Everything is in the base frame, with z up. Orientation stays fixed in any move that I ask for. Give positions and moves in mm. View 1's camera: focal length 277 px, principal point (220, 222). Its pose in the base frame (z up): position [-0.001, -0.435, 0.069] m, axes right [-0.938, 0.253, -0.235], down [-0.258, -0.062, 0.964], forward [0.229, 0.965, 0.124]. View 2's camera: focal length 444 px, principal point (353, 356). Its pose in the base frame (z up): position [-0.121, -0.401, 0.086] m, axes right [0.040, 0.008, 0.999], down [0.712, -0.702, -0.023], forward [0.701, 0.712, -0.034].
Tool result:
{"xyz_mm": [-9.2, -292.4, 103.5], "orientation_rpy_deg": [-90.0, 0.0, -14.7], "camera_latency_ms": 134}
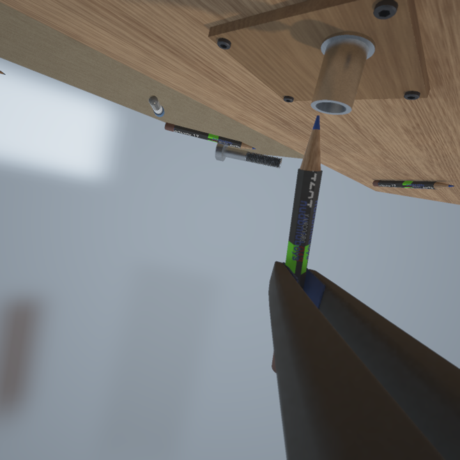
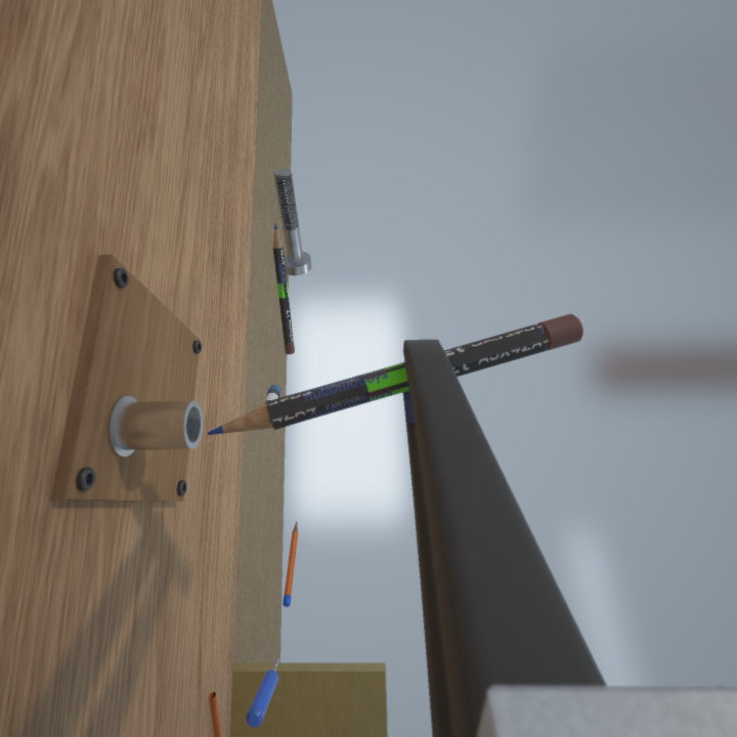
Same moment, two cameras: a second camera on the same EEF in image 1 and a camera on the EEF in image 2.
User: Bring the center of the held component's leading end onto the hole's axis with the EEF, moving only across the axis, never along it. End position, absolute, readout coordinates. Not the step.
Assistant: [-13.1, -291.5, 103.5]

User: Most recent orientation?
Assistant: [-90.0, 0.0, -14.7]
